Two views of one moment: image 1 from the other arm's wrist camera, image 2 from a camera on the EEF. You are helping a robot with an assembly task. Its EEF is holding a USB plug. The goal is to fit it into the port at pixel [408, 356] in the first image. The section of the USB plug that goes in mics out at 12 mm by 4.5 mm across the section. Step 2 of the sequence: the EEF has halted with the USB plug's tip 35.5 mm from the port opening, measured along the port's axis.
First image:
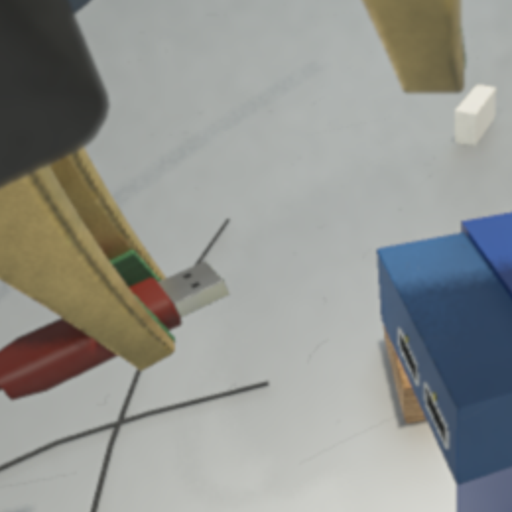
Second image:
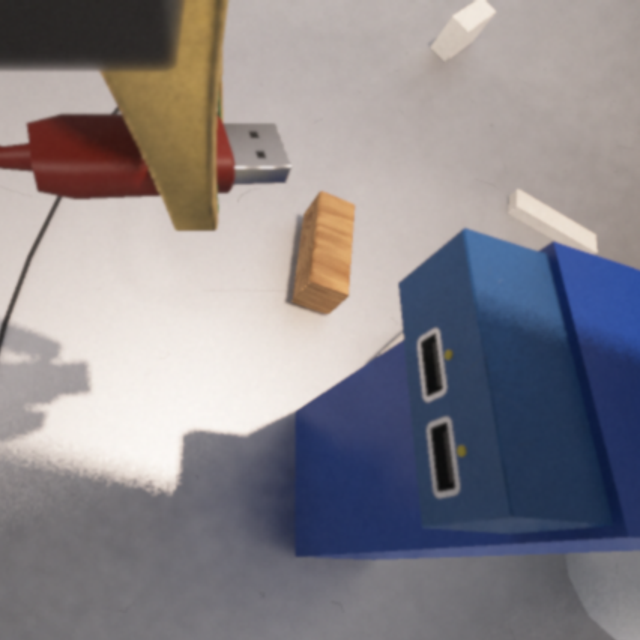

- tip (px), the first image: [218, 277]
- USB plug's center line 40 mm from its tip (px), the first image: [35, 362]
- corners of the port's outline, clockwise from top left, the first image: [399, 330], [416, 366], [417, 382], [400, 347]
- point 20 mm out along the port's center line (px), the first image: [317, 379]
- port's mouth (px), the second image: [431, 364]
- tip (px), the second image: [281, 153]
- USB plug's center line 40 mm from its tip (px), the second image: [73, 156]
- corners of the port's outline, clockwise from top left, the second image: [420, 341], [436, 332], [443, 389], [426, 397]
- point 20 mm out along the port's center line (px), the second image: [345, 347]
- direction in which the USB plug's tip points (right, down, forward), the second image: [0.94, -0.15, 0.32]
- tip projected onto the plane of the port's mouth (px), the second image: [424, 200]
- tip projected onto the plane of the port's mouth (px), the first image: [363, 250]
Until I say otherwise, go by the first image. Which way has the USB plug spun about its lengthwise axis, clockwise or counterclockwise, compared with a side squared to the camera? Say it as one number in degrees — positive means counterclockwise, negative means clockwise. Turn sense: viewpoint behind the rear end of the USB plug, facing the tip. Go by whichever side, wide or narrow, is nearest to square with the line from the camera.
-32
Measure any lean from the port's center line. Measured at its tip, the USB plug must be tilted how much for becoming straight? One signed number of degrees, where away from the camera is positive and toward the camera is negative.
-8°
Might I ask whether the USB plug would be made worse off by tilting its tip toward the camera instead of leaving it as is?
No
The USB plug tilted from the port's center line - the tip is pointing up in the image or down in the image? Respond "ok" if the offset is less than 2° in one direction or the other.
up
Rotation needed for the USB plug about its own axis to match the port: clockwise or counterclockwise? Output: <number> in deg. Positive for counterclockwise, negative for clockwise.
-3
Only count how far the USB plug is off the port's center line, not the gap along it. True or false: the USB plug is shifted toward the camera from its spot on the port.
False
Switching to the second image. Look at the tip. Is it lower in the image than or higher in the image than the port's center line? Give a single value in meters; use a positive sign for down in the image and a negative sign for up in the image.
-0.033
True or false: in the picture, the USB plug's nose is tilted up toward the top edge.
True
